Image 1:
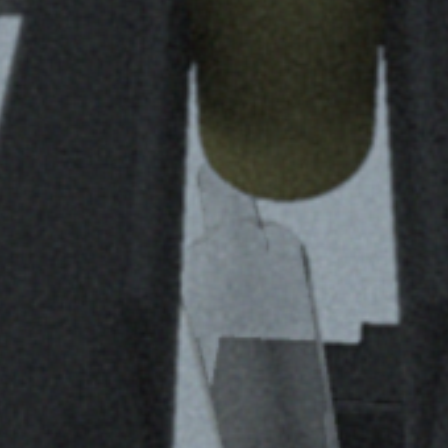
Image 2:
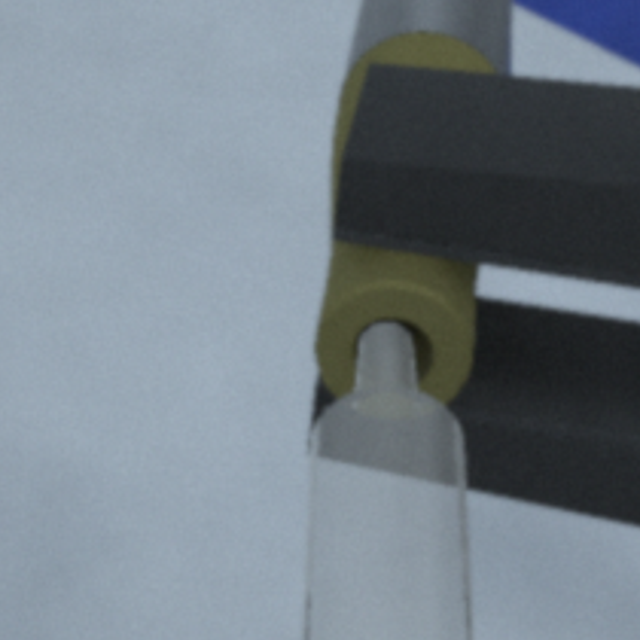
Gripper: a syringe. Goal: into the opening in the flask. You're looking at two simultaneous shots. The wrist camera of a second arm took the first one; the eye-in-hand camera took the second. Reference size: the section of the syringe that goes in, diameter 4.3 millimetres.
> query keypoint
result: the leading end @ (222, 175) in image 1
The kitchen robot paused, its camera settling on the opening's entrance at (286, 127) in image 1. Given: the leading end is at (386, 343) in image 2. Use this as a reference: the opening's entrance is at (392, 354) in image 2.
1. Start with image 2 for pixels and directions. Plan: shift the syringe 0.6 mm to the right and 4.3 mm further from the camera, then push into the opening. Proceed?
Not yet. Tilt the syringe's tail end 5° to the left and 6° nearer to the camera, pivoting on its leading end. Then make that move, and guide it straight in.
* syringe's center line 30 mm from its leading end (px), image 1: (271, 416)
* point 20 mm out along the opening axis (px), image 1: (286, 288)
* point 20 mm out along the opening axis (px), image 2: (372, 512)
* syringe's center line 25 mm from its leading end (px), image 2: (387, 599)
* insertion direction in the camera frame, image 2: [0.06, -0.60, 0.80]
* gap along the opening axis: 6.3 mm
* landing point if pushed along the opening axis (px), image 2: (391, 300)
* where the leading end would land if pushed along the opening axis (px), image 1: (219, 120)
